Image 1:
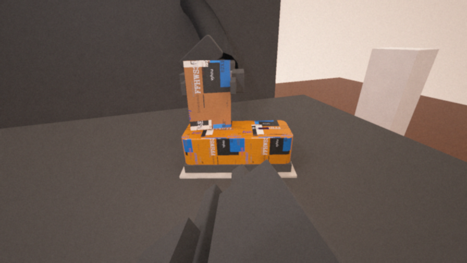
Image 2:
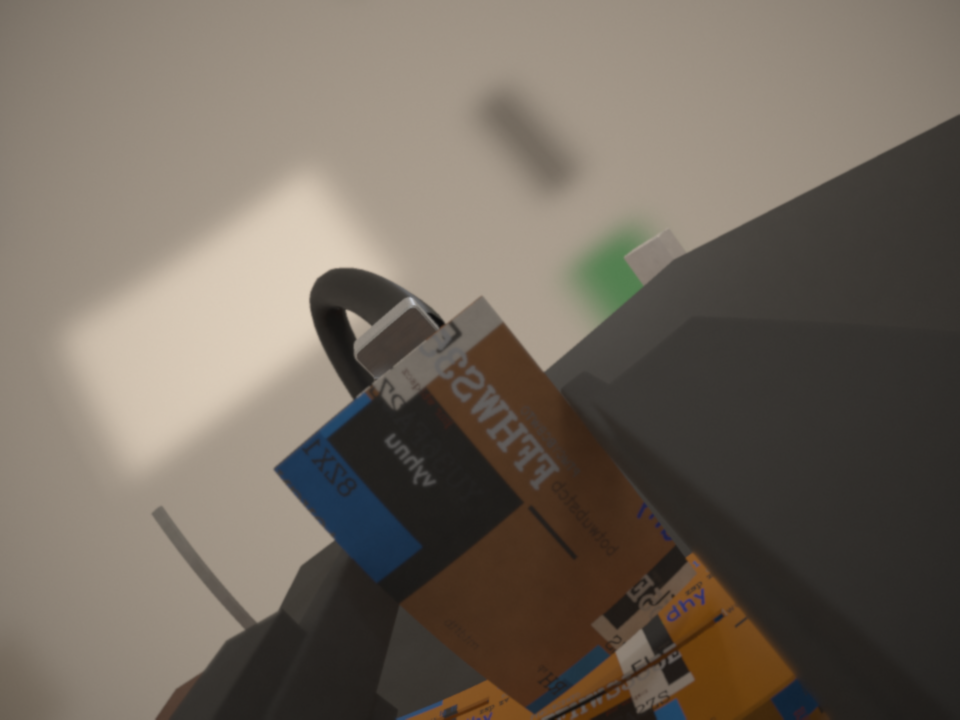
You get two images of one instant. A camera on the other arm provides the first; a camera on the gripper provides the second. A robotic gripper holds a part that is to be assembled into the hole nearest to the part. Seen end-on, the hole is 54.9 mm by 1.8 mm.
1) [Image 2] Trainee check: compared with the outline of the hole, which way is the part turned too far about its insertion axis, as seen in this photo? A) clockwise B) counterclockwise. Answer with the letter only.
B

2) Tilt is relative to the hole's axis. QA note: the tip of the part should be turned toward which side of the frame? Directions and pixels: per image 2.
Left

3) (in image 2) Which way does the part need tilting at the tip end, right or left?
Left

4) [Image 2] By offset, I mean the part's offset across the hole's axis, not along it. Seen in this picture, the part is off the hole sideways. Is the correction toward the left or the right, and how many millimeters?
Toward the left, 3.7 mm

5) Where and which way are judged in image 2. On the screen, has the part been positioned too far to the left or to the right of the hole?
It has been positioned too far to the right.

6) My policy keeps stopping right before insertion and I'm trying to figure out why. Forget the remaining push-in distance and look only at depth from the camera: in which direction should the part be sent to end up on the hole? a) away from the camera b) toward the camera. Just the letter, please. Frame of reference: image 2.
b

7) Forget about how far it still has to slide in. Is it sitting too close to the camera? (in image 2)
No

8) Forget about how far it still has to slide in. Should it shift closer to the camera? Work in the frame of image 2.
Yes

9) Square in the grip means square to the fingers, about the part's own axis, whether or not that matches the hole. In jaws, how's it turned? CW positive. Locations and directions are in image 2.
-13°

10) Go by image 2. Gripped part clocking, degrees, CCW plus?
+13°
